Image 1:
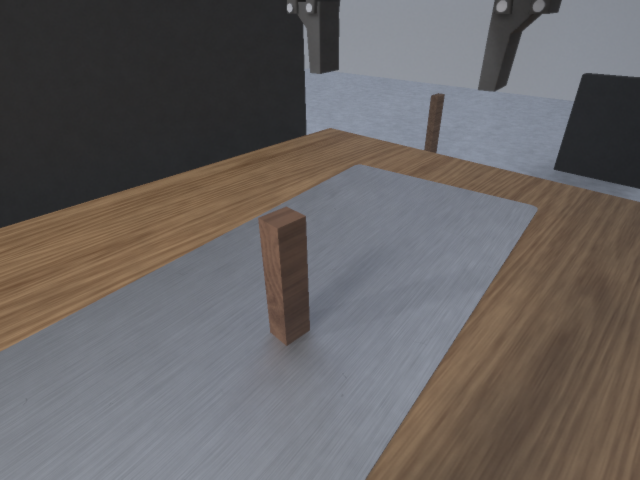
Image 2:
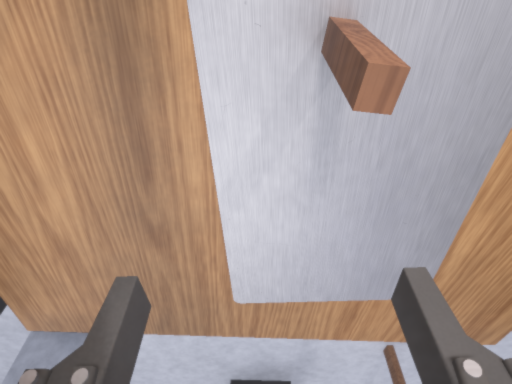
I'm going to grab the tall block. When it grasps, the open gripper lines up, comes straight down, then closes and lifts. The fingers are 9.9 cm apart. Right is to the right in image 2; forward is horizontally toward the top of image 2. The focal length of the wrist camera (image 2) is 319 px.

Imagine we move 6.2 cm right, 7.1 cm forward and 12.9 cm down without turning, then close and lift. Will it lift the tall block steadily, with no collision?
No.

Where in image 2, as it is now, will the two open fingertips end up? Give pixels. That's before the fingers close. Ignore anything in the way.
[286, 21] and [463, 12]

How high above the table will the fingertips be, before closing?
7.8 cm
